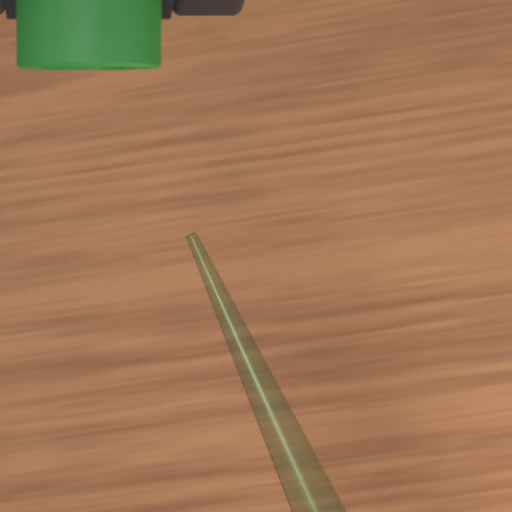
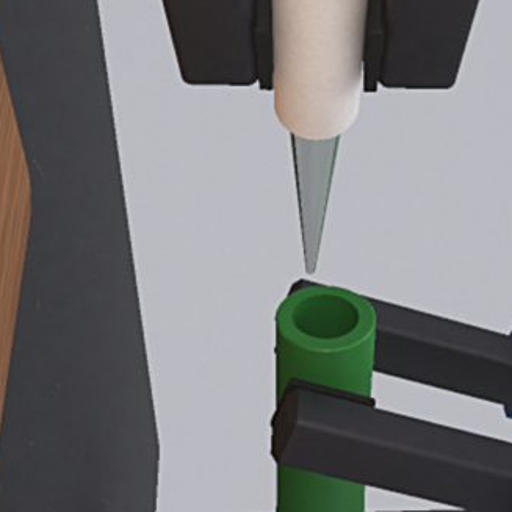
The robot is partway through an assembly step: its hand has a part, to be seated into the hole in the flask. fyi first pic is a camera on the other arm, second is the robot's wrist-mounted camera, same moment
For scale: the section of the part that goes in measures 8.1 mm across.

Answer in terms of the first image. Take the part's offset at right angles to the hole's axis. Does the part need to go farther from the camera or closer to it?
Closer to the camera, by 3.7 mm.
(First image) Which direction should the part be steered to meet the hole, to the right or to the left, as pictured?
It should be steered to the left.
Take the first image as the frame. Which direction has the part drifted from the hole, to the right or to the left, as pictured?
It has drifted to the right.
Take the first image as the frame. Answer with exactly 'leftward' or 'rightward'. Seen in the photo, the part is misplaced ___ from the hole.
rightward
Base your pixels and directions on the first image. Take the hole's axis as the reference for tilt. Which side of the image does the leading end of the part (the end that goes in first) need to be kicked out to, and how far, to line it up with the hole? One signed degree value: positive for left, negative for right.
-25°
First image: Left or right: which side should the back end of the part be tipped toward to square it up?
Left
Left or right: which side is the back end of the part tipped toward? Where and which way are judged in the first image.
Right
